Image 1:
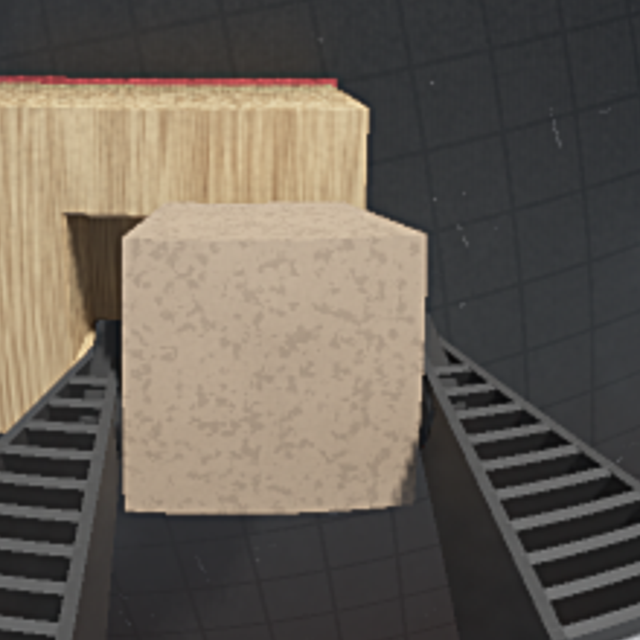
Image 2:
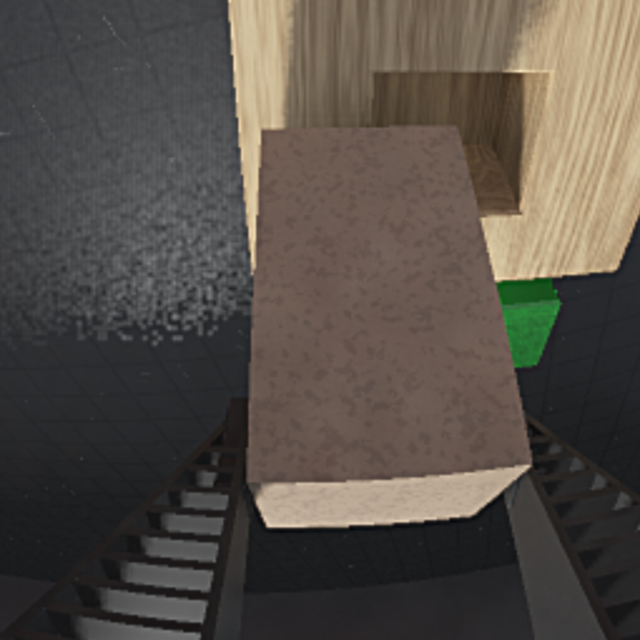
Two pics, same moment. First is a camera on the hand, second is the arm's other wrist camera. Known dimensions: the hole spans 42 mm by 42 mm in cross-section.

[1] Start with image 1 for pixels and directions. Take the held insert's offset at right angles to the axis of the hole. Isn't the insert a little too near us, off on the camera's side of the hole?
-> Yes
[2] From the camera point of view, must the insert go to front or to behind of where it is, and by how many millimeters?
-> To behind, 7.6 mm
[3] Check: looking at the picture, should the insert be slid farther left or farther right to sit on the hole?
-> Farther left
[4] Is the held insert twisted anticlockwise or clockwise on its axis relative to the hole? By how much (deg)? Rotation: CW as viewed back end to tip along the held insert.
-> 0°
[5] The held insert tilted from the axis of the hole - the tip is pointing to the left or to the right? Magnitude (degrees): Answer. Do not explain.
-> Right, 1°
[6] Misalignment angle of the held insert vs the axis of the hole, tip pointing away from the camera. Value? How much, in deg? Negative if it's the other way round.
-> 11
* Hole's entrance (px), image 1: (152, 298)
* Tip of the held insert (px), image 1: (253, 289)
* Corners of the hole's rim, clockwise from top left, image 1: (65, 216), (238, 219), (236, 372), (72, 367)
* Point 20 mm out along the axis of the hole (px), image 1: (143, 331)
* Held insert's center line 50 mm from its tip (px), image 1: (265, 344)
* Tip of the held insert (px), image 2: (356, 191)
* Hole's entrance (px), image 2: (455, 150)
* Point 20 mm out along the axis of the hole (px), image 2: (473, 203)
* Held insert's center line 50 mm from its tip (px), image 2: (372, 391)
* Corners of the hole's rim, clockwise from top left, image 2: (373, 75), (551, 75), (520, 212), (366, 218)
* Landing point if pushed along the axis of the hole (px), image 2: (353, 172)
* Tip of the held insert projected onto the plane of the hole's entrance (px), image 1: (252, 278)
